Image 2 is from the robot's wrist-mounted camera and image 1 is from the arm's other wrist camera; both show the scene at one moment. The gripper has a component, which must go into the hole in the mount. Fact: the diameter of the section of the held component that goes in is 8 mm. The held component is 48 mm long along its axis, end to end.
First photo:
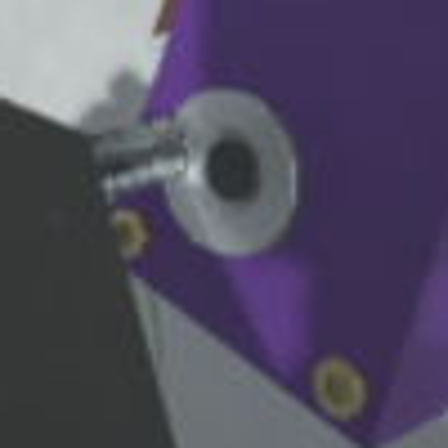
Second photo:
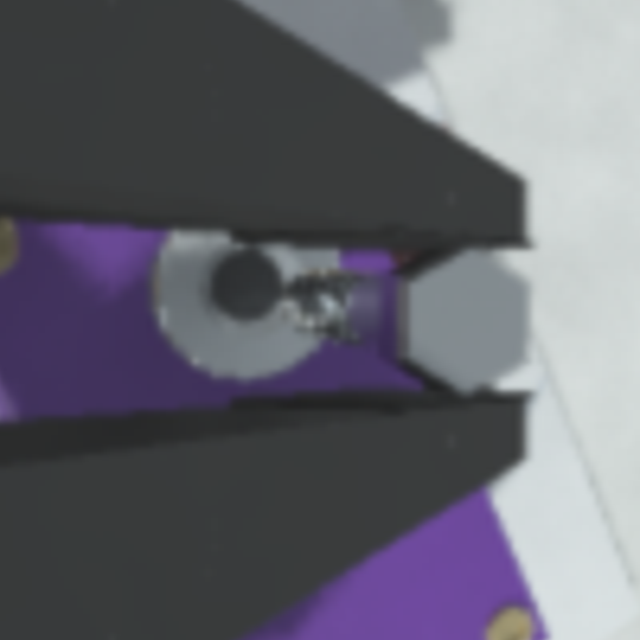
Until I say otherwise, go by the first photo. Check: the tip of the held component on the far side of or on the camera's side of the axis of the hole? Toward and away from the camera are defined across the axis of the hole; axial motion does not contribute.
far side
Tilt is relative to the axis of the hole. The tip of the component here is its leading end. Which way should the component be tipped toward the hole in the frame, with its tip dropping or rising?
dropping
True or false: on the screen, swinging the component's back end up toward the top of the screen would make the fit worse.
False
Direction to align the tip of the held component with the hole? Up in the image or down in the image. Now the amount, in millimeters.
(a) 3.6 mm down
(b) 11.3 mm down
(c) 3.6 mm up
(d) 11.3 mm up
a
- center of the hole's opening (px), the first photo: [223, 170]
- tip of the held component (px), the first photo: [168, 147]
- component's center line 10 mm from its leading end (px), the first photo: [123, 159]
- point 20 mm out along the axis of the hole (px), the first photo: [140, 178]
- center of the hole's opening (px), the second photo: [251, 286]
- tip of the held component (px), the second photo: [314, 302]
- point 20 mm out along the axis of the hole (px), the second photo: [309, 307]
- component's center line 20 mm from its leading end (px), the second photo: [367, 308]
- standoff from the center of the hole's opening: 10.7 mm
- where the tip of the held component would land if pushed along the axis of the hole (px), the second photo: [283, 291]
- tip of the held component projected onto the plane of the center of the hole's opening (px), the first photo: [211, 145]
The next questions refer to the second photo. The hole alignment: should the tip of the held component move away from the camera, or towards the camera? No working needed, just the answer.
towards
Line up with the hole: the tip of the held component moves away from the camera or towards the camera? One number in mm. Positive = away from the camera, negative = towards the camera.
-3.9
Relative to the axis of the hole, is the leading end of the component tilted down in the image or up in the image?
down
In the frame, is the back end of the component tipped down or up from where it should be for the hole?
up
